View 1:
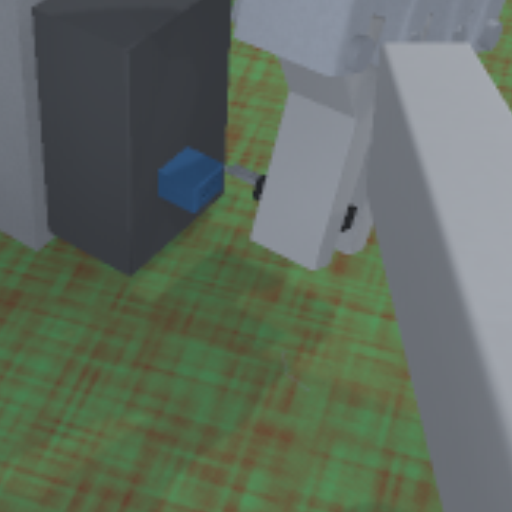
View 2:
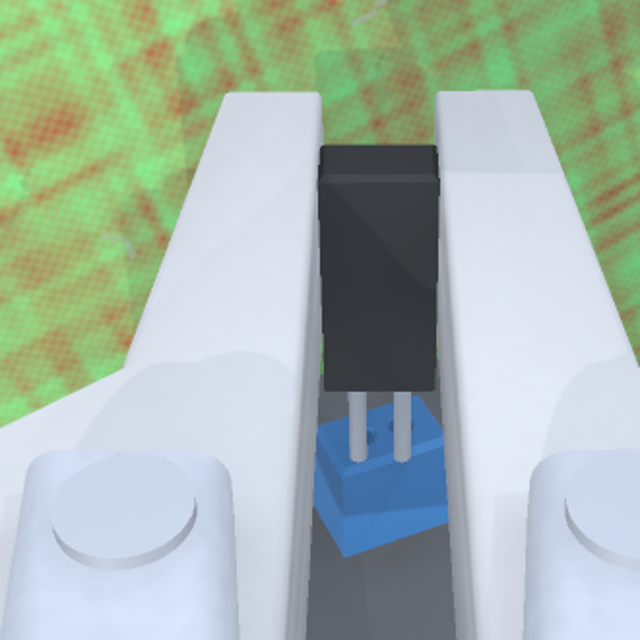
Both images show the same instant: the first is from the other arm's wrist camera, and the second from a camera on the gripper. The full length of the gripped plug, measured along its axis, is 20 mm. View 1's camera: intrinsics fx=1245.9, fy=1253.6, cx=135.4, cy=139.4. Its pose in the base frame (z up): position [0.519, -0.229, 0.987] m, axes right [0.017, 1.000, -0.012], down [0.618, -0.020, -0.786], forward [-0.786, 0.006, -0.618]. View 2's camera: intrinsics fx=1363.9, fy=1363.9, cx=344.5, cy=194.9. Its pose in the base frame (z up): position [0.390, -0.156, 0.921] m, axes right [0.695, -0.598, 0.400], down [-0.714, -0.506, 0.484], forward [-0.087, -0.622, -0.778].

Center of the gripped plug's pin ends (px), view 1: x=230, y=167
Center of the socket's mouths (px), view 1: x=210, y=189
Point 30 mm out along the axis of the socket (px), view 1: x=382, y=274
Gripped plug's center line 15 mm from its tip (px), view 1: x=314, y=207
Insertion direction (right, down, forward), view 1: [-0.78, -0.38, 0.50]
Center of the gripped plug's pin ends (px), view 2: x=380, y=456
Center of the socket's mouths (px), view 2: x=381, y=430
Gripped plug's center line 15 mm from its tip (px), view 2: x=378, y=244
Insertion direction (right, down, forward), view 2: [0.02, 0.84, 0.53]
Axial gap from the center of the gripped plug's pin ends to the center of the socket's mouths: 2.1 mm
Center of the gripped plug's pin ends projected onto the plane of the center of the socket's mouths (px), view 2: x=380, y=482
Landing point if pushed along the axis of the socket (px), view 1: x=218, y=161

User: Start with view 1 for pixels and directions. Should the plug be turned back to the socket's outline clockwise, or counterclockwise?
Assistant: counterclockwise

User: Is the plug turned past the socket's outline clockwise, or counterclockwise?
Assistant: clockwise

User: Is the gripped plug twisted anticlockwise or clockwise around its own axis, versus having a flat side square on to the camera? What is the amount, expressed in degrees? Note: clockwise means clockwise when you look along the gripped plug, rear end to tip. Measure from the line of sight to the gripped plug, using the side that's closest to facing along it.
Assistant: Unclear from this view: probably between 33° clockwise and 29° anticlockwise. I'd look again from closer, or from another side.

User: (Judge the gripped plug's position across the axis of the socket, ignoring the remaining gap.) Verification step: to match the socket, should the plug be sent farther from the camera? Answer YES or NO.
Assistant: YES

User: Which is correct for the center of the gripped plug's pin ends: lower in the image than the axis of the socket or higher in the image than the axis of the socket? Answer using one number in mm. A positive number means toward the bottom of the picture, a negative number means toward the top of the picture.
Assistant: -4.3

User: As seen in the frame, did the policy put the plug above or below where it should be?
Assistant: Above

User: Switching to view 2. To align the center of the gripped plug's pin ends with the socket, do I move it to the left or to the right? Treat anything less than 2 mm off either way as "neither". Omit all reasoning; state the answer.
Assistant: neither
